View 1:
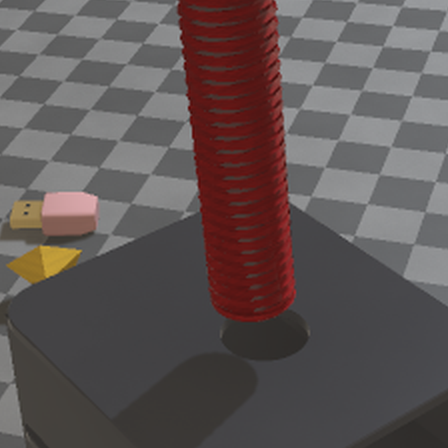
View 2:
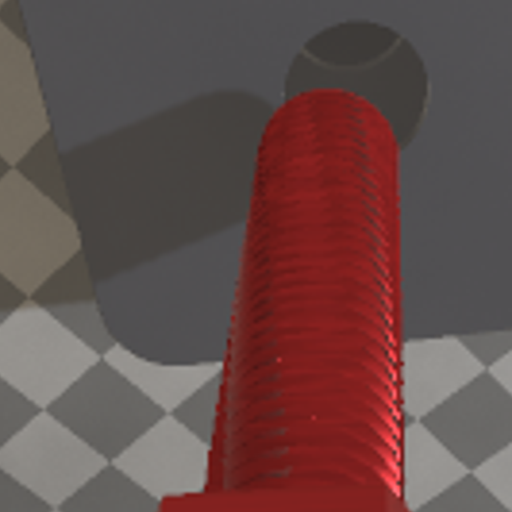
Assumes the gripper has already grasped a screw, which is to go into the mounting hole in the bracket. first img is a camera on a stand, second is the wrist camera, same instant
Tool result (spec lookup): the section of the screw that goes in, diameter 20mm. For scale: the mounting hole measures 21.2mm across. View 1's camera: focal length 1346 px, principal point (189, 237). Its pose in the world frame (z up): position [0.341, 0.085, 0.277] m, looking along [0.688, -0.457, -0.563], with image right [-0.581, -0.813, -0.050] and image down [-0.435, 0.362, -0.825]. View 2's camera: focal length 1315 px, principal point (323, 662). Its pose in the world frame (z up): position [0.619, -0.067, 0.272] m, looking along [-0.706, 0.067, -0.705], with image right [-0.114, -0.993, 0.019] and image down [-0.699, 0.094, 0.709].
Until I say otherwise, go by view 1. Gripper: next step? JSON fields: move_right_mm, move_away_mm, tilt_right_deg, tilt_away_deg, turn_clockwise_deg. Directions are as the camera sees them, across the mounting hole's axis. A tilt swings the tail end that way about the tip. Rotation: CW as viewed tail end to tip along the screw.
{"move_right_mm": 2.6, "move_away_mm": 4.4, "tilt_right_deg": 3, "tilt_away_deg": 1, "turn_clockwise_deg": 0}
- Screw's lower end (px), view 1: (252, 296)
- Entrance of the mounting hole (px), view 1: (264, 332)
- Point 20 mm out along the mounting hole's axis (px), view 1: (263, 263)
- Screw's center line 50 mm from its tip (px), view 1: (235, 107)
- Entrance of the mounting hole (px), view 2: (356, 97)
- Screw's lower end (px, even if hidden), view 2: (328, 156)
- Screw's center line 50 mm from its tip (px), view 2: (314, 348)
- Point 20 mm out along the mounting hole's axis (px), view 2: (362, 157)
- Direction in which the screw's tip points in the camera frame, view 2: [0.03, -0.71, 0.71]
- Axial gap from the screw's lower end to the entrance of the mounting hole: 13.9 mm
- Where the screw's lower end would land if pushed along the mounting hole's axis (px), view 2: (325, 114)
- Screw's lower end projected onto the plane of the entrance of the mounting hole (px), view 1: (254, 344)
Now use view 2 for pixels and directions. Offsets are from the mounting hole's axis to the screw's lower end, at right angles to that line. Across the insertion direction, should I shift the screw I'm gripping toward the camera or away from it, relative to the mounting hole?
I should shift it toward the camera.
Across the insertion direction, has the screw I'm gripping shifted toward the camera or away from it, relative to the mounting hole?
It has shifted away from the camera.
